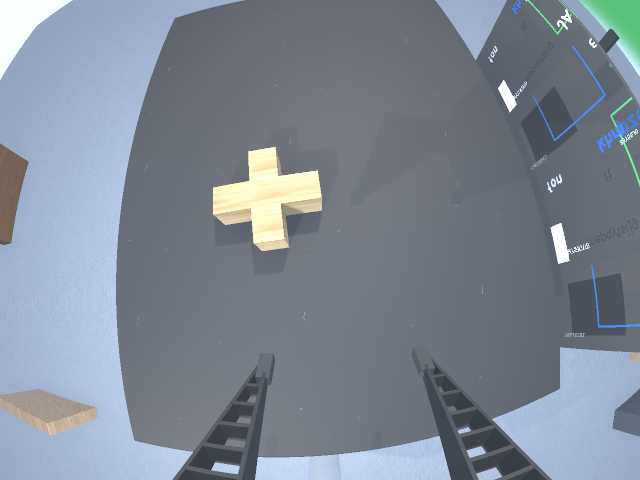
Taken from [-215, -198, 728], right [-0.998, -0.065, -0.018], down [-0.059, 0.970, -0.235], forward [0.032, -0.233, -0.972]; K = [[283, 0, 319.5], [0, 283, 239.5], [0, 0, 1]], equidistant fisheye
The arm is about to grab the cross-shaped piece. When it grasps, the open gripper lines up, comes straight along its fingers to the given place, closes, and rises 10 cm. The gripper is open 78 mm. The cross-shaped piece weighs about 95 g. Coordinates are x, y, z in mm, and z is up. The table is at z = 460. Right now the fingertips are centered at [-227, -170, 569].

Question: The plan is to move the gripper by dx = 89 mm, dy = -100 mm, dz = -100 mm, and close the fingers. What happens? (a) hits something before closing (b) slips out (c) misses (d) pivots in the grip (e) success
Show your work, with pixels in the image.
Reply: Open fingertips: [214, 226] and [291, 223]
Their height above the table: 10 mm
Way in: clear.
The fingers overlap it by 32 mm from their tips.
Width at the pads: 29 mm
Once gripped, the pads press on it about 5° from head-on.
Weight: about 95 g
Center of mass: [268, 198]
The pads can hold that.
Answer: e

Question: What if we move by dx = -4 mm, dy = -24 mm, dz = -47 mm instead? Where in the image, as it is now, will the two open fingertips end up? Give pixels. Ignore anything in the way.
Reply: [293, 314] and [400, 310]

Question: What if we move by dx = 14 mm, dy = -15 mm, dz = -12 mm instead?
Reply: [257, 327] and [386, 324]

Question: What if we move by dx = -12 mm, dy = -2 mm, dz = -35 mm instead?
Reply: [301, 346] and [414, 340]

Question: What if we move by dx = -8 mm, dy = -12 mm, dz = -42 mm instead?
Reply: [296, 332] and [405, 327]

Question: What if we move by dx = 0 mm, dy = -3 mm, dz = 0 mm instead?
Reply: [274, 352] and [412, 346]

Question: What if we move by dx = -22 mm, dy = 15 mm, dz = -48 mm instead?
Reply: [315, 368] and [420, 360]

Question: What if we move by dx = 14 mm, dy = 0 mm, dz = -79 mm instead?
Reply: [274, 339] and [367, 337]

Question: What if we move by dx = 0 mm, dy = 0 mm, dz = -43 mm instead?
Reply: [285, 346] and [394, 342]
